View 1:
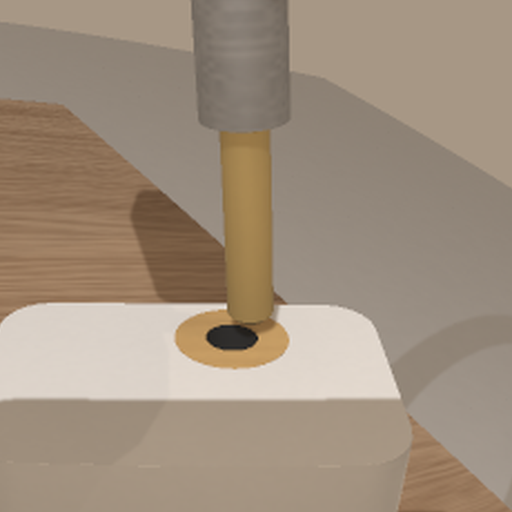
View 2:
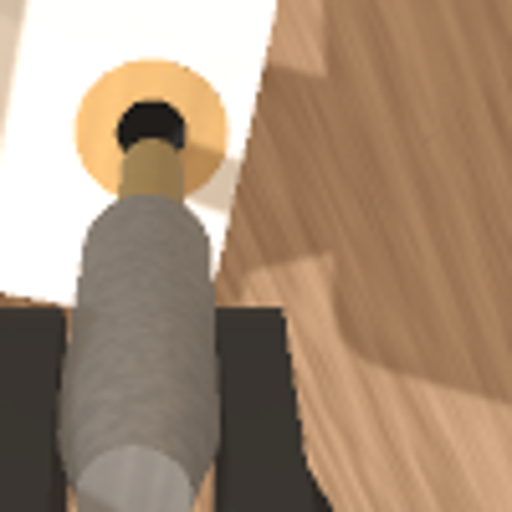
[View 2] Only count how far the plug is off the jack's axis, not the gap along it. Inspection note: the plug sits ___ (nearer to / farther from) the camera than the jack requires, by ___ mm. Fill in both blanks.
Farther from, 1.6 mm
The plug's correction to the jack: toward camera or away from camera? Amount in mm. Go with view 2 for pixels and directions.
Toward camera, 1.6 mm.
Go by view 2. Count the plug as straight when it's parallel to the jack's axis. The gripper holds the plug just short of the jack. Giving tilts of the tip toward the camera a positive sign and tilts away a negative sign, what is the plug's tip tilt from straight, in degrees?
-4°
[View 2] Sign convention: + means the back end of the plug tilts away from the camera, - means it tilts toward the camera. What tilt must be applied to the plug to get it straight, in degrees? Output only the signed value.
+4
